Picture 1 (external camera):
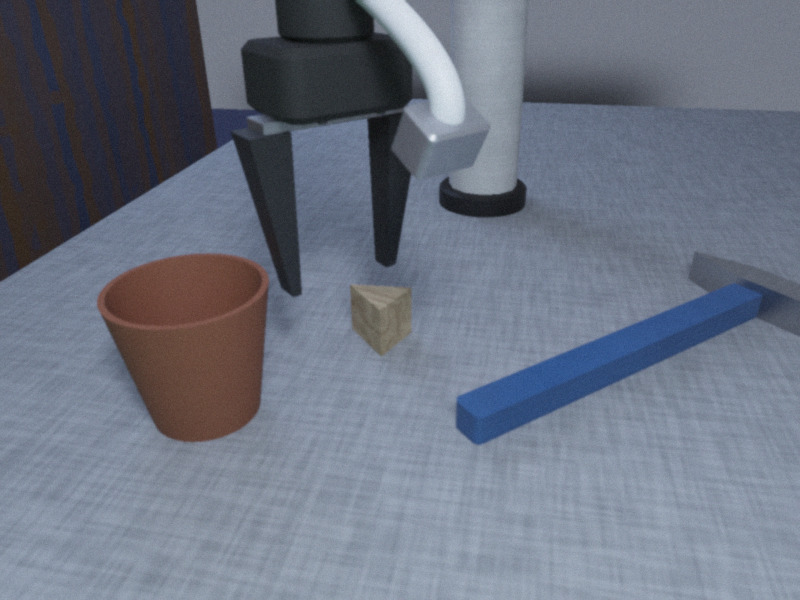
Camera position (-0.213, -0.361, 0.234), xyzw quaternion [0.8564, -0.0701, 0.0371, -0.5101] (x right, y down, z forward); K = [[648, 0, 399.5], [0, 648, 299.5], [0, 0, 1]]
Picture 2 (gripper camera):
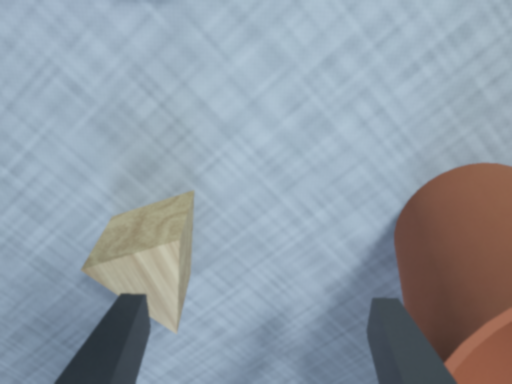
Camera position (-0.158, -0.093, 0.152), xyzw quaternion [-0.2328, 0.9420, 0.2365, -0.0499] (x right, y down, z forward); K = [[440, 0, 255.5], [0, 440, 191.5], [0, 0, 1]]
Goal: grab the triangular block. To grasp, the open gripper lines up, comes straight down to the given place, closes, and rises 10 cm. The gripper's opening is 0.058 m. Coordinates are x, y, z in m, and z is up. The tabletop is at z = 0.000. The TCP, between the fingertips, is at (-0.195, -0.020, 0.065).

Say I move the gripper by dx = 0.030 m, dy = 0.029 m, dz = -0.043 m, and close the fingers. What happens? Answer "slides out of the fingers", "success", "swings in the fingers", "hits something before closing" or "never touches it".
success

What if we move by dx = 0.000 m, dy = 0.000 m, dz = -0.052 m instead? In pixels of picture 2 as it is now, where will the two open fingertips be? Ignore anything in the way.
(181, 211) and (339, 213)
